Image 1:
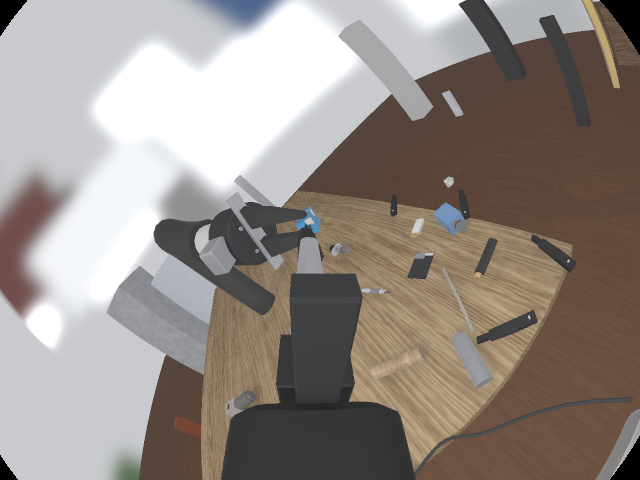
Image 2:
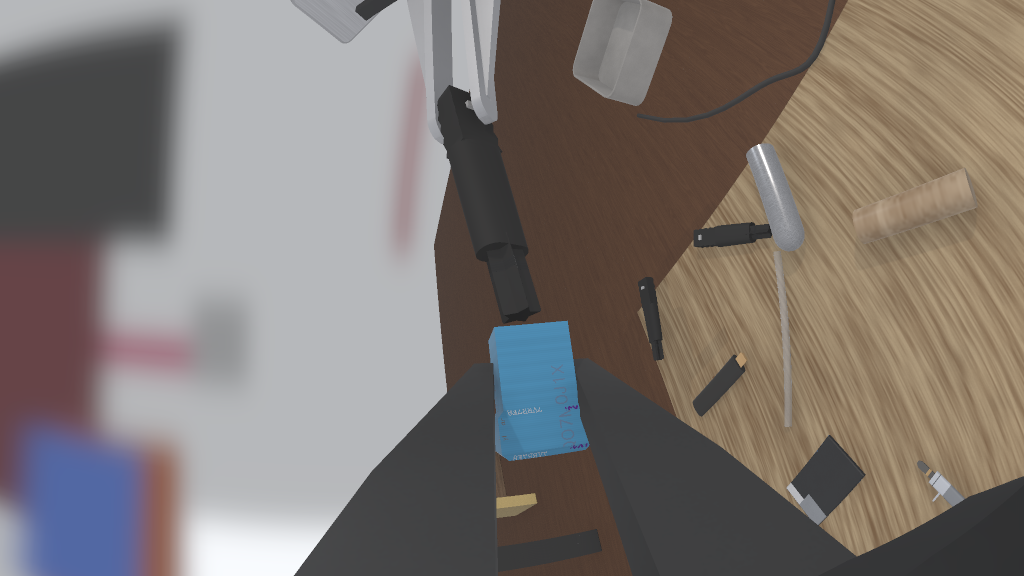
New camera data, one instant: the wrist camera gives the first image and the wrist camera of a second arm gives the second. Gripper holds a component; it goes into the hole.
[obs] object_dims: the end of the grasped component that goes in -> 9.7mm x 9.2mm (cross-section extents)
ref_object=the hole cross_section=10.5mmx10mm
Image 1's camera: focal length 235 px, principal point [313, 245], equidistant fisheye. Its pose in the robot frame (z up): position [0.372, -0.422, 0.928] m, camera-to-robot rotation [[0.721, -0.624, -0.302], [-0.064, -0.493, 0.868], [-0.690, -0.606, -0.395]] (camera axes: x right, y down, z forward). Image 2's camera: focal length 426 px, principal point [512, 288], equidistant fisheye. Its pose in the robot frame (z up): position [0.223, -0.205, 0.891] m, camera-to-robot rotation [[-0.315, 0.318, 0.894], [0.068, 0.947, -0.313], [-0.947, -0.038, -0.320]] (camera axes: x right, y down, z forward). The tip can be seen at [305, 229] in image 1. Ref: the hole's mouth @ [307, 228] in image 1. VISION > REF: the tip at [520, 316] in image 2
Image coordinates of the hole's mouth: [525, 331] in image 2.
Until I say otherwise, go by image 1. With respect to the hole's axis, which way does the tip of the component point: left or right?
Left
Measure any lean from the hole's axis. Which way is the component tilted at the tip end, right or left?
Left
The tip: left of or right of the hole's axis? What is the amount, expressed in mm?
2 mm left
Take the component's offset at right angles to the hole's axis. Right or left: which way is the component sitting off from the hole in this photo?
left
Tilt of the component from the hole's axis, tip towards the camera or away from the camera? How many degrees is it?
10.1 degrees away
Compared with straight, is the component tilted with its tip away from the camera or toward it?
It's tilted with its tip away from the camera.
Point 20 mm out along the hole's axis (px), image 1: [308, 237]
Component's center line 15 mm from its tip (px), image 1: [306, 233]
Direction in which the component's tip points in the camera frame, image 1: [-0.07, -0.30, 0.95]
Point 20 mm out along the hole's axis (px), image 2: [515, 251]
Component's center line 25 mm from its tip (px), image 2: [495, 226]
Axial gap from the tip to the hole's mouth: 3 mm
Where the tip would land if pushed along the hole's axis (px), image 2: [522, 330]
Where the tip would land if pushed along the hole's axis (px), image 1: [305, 228]
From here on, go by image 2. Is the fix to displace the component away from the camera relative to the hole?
Yes
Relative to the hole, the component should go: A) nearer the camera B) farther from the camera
B
